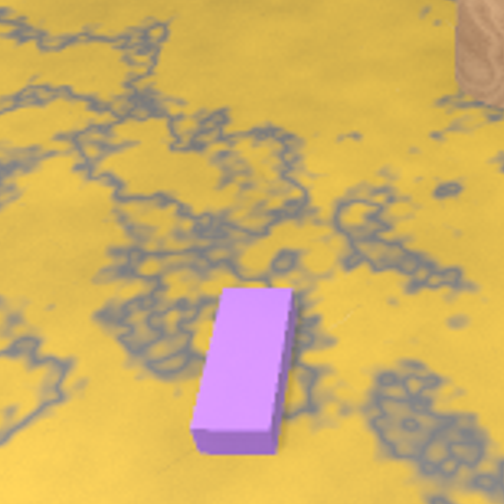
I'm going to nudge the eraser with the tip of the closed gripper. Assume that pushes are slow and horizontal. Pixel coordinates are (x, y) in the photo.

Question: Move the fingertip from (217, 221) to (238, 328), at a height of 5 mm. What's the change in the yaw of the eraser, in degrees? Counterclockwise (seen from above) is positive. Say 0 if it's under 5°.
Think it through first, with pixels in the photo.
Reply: In the photo, it goes mostly down.
The center of mass is at (248, 366). Projected to the push's height, it's at (249, 370).
The push's line passes through the center of mass.
Pushing down, through the center of mass, slides it with almost no turn.
Answer: 0
